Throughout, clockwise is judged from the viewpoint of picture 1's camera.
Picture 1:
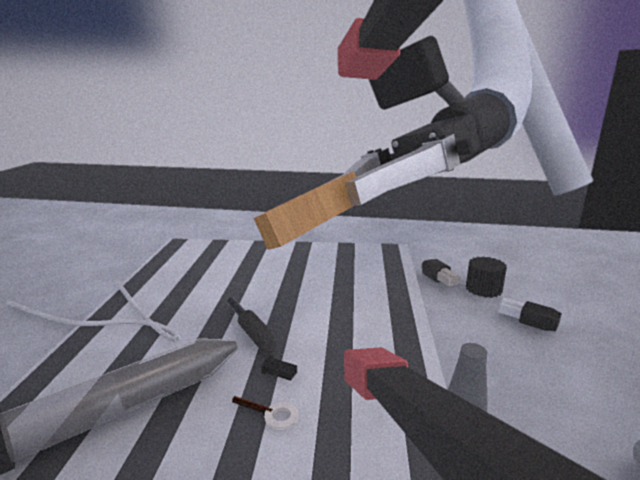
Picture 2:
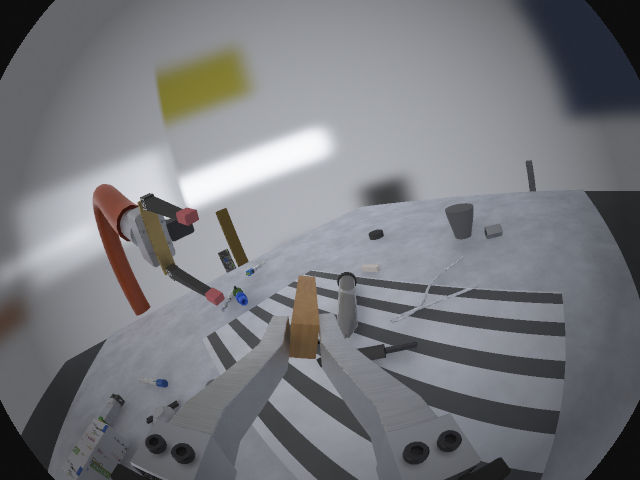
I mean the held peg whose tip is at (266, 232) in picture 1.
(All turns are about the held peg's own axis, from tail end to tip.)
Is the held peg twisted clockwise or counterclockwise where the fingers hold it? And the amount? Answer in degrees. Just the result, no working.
Counterclockwise, 9 degrees
